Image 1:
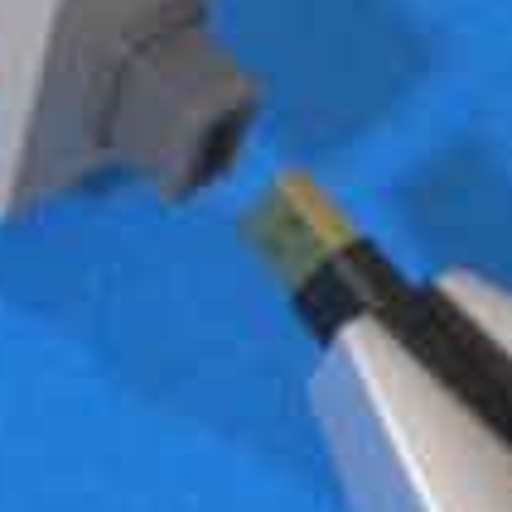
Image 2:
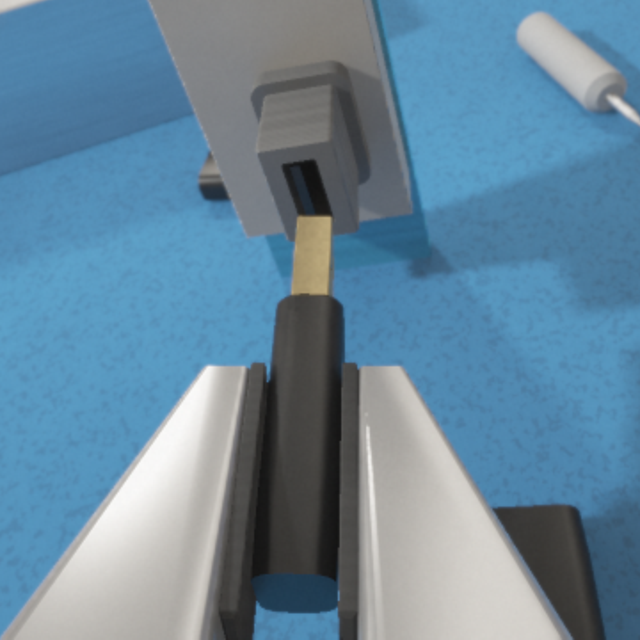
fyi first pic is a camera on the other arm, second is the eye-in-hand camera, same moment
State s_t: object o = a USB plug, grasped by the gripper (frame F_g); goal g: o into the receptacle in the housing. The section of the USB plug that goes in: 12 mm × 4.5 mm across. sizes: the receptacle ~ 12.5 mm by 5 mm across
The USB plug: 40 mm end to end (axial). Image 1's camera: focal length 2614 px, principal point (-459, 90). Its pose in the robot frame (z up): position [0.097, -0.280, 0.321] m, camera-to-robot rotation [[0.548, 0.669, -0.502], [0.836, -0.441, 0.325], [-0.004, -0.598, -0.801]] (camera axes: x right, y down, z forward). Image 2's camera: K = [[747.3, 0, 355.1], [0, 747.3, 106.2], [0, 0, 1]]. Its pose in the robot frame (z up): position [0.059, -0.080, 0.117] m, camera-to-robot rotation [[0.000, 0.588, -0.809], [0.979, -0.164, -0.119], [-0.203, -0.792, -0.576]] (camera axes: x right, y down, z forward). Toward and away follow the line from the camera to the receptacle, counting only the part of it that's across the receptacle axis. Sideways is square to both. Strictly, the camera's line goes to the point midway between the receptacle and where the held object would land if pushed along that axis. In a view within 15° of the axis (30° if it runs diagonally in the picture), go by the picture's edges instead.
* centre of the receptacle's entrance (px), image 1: (217, 149)
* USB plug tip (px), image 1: (267, 195)
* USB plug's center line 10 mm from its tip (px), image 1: (317, 256)
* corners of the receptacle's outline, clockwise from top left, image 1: (212, 129), (242, 112), (222, 168), (193, 185)
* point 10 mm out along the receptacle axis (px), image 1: (271, 202)
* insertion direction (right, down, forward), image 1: [-0.55, -0.67, 0.50]
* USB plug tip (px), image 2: (316, 242)
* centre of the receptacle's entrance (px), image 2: (308, 194)
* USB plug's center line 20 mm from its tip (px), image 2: (308, 386)
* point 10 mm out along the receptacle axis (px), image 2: (304, 246)
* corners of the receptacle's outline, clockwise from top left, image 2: (280, 164), (315, 158), (335, 222), (302, 227)
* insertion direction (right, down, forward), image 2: [0.00, -0.59, 0.81]
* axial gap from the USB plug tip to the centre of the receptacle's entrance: 8.4 mm
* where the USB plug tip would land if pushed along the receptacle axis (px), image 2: (319, 199)
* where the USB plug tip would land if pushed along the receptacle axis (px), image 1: (222, 150)
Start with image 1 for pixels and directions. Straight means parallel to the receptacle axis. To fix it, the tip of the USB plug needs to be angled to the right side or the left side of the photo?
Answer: It needs to be angled to the left side.
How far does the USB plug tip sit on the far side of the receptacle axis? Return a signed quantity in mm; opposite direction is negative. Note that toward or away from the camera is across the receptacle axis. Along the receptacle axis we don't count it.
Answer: 1.7
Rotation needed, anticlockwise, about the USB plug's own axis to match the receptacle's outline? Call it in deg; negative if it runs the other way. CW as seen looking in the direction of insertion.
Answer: 12
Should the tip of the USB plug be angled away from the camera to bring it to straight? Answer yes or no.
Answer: yes
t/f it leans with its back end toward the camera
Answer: false
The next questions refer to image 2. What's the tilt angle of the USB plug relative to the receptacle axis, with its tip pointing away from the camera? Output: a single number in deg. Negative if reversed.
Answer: -8
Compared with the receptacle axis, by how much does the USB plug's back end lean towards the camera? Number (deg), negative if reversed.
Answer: -8
